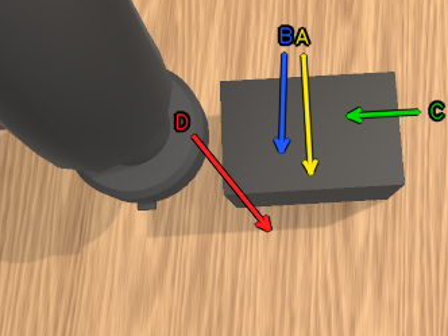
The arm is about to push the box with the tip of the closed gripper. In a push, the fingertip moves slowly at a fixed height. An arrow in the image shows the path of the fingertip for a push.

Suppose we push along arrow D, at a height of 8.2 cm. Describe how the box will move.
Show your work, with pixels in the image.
The push goes from (193, 136) to (268, 229).
In the image, it goes mostly down.
The center of mass is at (310, 144). Projected to the push's height, it's at (310, 136).
The push's line passes left of the center of mass.
Pushing down, left of the center of mass, turns it counterclockwise.
Answer: It slides, and turns counterclockwise by about 30° (seen from above).
